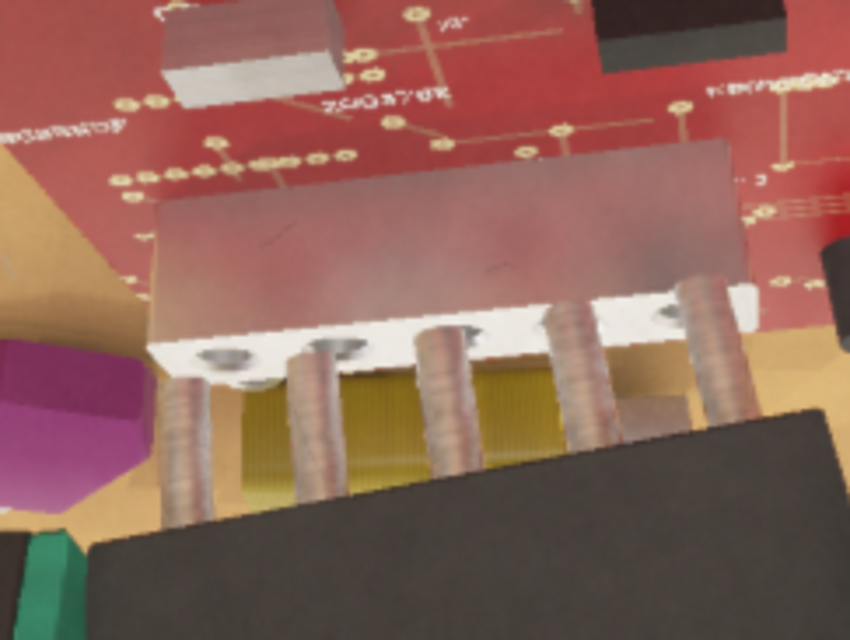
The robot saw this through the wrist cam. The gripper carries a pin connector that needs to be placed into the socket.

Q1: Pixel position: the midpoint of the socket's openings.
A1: (452, 338)
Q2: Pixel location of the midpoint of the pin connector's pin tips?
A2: (438, 335)
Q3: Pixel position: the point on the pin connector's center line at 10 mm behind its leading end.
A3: (463, 512)
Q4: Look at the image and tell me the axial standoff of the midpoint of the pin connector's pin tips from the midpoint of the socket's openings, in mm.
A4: 3.9
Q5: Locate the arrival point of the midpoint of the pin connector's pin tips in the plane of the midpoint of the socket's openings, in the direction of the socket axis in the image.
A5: (435, 272)
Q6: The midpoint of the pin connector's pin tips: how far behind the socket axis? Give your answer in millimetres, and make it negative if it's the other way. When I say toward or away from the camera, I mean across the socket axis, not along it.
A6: -12.0
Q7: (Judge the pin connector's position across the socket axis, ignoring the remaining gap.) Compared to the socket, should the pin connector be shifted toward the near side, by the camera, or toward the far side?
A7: Toward the far side, 12.0 mm.
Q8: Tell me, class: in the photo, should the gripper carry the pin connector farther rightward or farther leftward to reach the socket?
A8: It should carry it farther rightward.
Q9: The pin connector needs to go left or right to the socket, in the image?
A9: Right
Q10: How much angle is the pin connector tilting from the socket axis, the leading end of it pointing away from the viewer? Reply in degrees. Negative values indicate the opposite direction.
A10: +1
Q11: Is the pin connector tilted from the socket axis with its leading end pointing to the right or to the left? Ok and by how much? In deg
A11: 5° left
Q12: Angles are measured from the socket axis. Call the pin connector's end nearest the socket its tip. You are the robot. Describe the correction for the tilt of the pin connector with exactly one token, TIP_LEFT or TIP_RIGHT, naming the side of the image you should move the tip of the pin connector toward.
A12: TIP_RIGHT
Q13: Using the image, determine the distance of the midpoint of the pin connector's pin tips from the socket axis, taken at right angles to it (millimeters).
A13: 12.0
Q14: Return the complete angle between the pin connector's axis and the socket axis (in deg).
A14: 5
